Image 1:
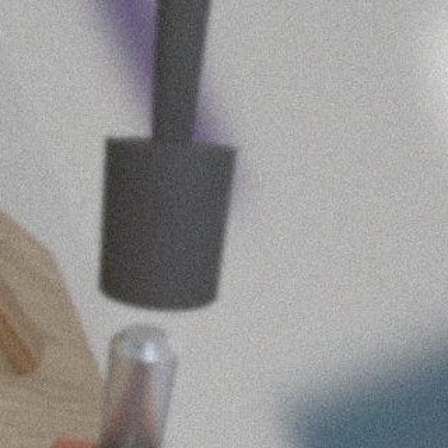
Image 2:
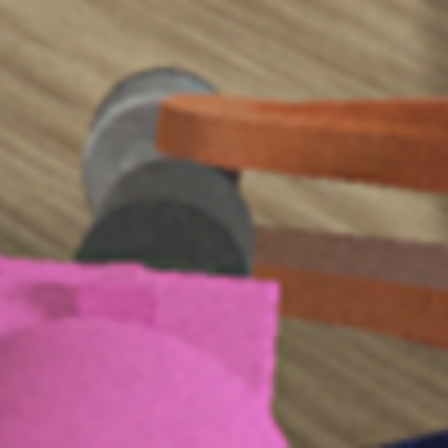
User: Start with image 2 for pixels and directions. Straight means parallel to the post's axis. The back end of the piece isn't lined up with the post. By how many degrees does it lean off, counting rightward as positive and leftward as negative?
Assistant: -3.6°

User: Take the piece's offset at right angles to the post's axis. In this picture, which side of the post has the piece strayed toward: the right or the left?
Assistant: It has strayed toward the right.

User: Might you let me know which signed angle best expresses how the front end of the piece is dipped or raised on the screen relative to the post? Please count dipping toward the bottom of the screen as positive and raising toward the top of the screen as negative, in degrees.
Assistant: -3.4°

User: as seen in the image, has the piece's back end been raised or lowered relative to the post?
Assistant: it's been lowered.
